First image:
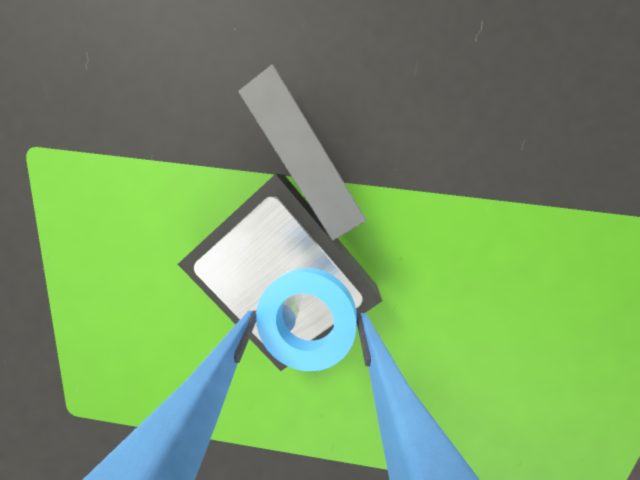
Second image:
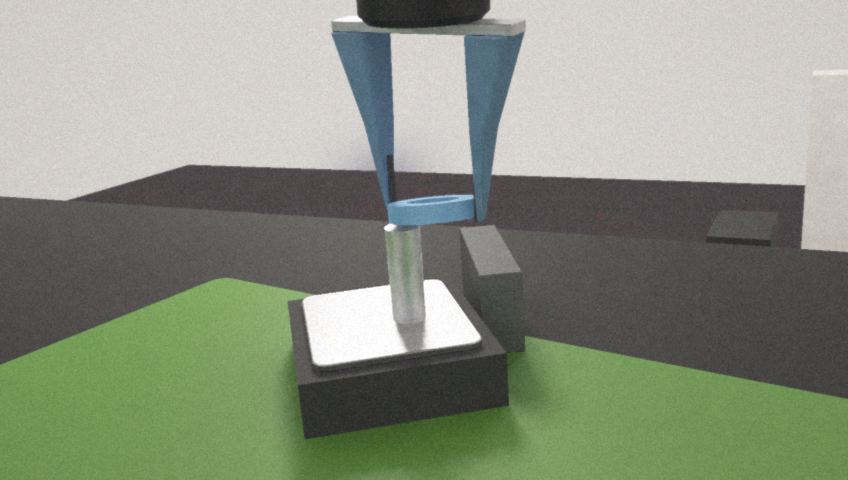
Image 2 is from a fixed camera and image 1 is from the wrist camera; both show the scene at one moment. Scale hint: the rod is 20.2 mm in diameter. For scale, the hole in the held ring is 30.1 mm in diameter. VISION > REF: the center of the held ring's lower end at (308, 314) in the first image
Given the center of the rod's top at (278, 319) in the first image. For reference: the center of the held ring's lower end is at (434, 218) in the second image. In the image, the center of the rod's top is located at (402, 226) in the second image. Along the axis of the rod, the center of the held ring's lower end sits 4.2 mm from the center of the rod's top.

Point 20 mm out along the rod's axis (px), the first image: (268, 340)
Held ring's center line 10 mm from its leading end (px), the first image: (304, 322)
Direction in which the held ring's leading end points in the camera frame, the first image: [0.17, -0.11, 0.98]
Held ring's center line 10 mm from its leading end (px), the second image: (432, 201)
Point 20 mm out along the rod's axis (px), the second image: (399, 192)
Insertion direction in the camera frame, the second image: [0.07, 0.96, 0.28]
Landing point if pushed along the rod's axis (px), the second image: (435, 225)
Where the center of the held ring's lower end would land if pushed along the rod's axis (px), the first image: (309, 310)

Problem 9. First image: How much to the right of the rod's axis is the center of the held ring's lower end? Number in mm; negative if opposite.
15.2

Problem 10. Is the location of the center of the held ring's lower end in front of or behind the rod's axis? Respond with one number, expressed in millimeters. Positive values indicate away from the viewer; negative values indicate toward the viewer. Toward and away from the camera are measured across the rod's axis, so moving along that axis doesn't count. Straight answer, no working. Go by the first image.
-11.6

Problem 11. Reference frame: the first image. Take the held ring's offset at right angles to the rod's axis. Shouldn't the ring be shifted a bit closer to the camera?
No

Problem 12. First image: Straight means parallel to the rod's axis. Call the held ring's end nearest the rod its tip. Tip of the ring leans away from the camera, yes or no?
Yes

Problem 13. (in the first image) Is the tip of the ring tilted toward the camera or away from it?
away

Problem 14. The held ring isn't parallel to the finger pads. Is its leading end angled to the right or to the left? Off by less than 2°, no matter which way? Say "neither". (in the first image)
Right

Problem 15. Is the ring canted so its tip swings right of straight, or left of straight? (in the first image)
Right
